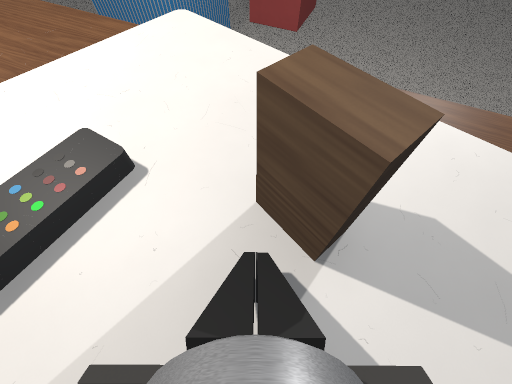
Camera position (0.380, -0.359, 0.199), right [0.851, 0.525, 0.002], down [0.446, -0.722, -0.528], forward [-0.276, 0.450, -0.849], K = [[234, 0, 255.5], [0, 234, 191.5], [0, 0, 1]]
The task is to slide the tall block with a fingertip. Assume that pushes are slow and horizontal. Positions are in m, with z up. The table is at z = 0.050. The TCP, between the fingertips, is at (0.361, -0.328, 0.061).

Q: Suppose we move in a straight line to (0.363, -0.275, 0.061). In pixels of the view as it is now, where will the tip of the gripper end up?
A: (298, 198)

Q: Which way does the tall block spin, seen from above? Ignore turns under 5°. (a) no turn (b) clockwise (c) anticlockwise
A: b
